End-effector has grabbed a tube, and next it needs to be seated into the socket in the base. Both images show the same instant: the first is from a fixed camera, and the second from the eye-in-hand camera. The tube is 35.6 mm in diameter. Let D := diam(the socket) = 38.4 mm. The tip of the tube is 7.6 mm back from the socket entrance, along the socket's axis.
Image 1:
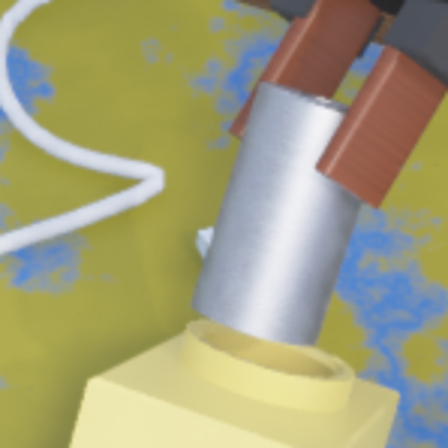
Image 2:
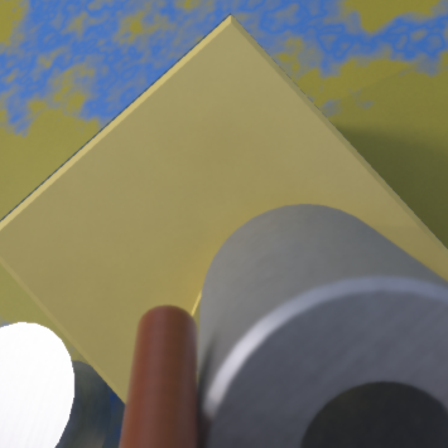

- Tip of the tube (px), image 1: (253, 323)
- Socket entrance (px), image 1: (270, 349)
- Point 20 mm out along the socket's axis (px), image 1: (291, 280)
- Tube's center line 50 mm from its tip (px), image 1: (310, 144)
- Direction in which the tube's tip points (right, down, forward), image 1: [-0.29, 0.94, 0.19]
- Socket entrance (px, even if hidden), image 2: (320, 362)
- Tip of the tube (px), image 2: (305, 309)
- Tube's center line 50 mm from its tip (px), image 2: (360, 420)
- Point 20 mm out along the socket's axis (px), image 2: (336, 396)
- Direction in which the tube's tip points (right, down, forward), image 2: [-0.02, 0.03, 1.00]
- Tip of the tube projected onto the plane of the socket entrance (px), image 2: (300, 300)
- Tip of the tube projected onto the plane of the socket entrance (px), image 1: (245, 349)

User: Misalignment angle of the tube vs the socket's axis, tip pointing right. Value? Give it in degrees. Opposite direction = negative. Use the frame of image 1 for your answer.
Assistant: -1

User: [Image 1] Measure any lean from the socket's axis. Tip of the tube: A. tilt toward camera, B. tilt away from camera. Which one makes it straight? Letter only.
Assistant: B

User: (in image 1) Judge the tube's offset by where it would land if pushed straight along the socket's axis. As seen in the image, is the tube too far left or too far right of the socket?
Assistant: Too far left

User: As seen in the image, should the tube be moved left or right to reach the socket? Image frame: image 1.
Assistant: Right

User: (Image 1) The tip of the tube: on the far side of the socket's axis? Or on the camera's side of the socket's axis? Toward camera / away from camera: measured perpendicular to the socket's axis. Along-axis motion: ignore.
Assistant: Camera's side

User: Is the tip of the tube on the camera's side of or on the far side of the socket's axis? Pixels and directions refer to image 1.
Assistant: Camera's side
